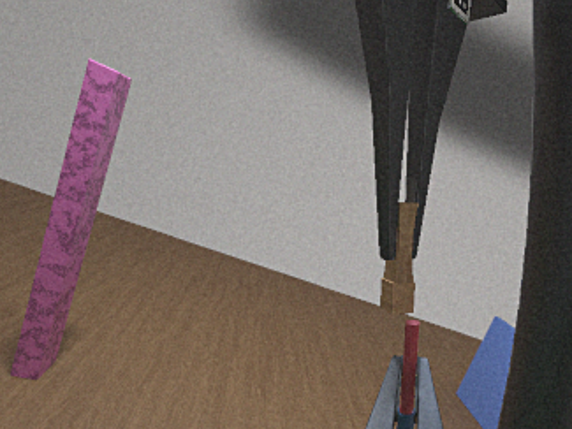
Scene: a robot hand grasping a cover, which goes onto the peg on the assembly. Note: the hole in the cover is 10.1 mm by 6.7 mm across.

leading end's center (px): (396,310)
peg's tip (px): (412,322)
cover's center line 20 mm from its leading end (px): (398,267)
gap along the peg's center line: 2 mm
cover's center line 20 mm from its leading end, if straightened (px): (399,267)
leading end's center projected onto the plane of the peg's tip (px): (396,313)
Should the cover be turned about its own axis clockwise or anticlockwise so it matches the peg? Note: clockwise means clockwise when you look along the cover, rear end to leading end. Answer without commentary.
clockwise
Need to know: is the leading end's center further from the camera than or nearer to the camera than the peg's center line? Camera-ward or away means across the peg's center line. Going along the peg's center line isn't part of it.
further
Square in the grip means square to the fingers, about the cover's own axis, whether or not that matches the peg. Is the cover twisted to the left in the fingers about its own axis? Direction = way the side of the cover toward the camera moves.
yes
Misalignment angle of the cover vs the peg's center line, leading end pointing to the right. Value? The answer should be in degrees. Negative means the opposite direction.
0.9
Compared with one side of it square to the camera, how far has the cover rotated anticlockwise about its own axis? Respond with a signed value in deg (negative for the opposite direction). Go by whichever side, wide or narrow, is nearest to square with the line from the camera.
23.7
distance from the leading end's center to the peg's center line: 18 mm
